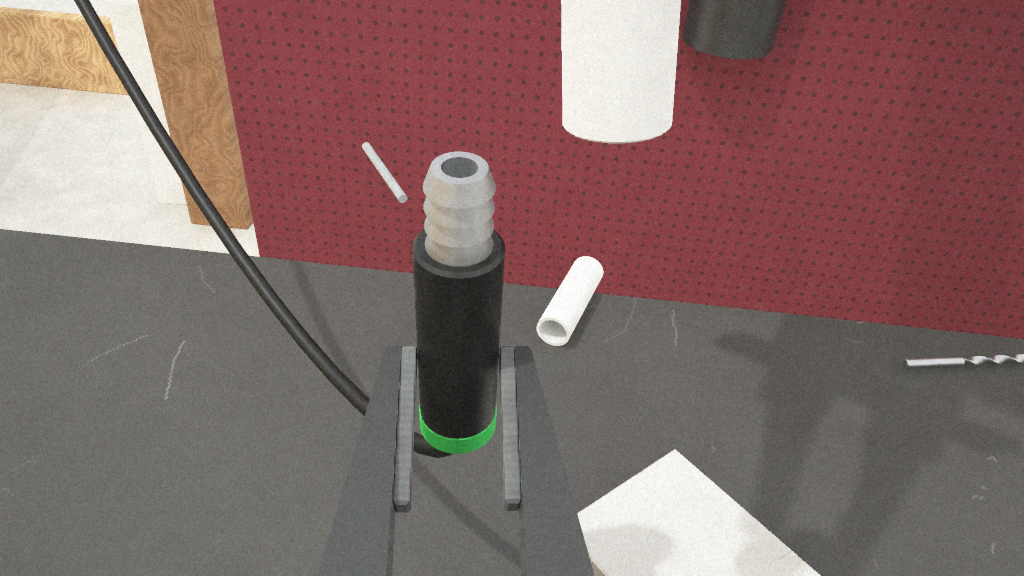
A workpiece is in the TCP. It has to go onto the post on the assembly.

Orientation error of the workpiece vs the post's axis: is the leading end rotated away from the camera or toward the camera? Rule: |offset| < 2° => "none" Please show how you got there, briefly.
If it were straight, the workpiece would be seen about 61° from end-on
It's seen about 70° from end-on
Its rear end leans 70 - 61 = 9° away from the camera, so its leading end points toward the camera
So: Toward
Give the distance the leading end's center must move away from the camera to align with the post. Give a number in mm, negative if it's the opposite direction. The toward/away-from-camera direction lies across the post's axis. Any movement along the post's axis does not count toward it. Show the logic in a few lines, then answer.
Leading end at (616, 124), post at (459, 167)
Gap along the axis ≈ 11.5 mm
Pushed straight on, it lands at (603, 202)
Its miss has a component of 23.1 px toward the camera
Scale that way ≈ 4.27 px/mm
Offset = 23.1 / 4.27 = 5.4 mm
So: 5.4
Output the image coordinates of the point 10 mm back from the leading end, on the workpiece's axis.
(619, 38)
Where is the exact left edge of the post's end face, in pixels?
(430, 164)
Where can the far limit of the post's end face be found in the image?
(462, 151)
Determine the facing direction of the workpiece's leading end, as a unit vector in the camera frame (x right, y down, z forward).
[0.05, 0.84, 0.54]
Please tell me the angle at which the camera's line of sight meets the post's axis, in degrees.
57°
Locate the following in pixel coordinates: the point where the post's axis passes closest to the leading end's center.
(460, 89)
